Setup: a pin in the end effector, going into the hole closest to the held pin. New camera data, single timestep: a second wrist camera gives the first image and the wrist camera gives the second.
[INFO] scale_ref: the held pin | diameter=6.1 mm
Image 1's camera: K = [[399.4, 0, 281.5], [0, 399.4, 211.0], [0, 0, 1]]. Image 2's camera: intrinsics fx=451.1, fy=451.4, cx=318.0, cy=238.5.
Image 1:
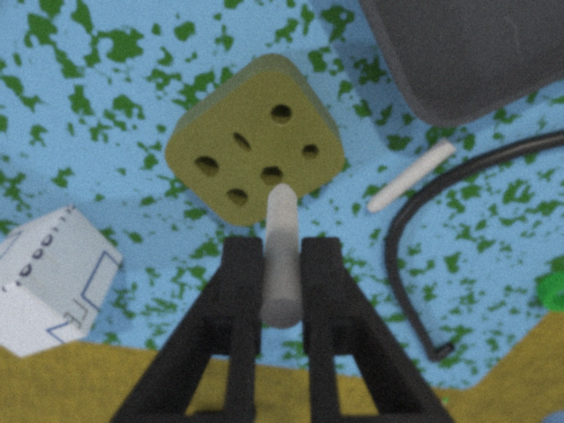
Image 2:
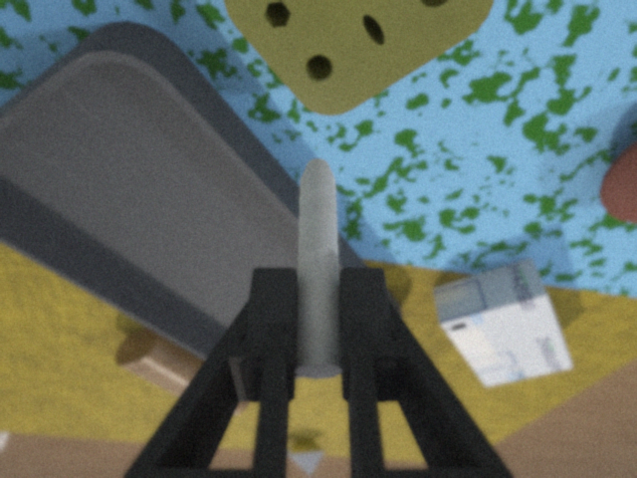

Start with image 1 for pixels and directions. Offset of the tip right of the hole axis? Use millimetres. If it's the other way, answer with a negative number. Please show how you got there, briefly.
Tip at (282, 191), hole at (281, 115)
Gap along the axis ≈ 37.3 mm
Pushed straight in, it lands at (283, 119)
Its miss has a component of 1.6 px right
Scale that way ≈ 3.4 px/mm
Offset = 1.6 / 3.4 = 0.5 mm
Answer: 0.5
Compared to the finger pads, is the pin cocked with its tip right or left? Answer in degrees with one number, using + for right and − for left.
0
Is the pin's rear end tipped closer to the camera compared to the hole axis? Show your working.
If it were straight, the pin would be seen about 35° from end-on
It's seen about 28° from end-on
Its rear end leans 35 - 28 = 7° closer to the camera, so its tip points farther from the camera
Answer: Yes
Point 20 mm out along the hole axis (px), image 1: (281, 148)
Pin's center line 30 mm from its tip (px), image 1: (281, 281)
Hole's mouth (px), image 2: (319, 68)
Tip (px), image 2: (317, 166)
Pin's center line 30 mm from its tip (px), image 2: (318, 322)
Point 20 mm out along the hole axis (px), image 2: (319, 116)
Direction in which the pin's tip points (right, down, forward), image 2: [0.00, -0.82, 0.57]
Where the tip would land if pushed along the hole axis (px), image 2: (317, 63)
